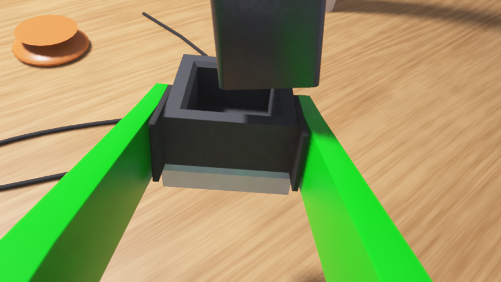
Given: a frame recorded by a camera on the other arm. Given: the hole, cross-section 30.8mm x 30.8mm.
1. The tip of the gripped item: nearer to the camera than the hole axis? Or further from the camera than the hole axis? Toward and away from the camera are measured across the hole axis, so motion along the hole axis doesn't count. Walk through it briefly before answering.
Tip at [268, 66], hole at [233, 86]
Gap along the axis ≈ 13.6 mm
Pushed straight in, it lands at [263, 101]
Its miss has a component of 11.9 px nearer to the camera
Scale that way ≈ 1.49 px/mm
Offset = 11.9 / 1.49 = 8.0 mm
Final answer: Nearer
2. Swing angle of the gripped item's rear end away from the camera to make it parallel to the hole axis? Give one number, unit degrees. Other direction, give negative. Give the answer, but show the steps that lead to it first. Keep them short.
Tip at [268, 66]
10 mm back along its center line: [267, 36]
If it were straight, that would be at [271, 37]
The difference has a component of 0.6 px further from the camera
At about 1.33 px/mm, that's 0.6 / 1.33 = 0.5 mm
Its rear end leans asin(0.5 / 10) = 3° that way, so its tip points nearer to the camera
Final answer: -3
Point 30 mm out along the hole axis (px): [239, 4]
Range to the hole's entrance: 13.3 cm
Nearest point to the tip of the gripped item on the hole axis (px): [236, 52]
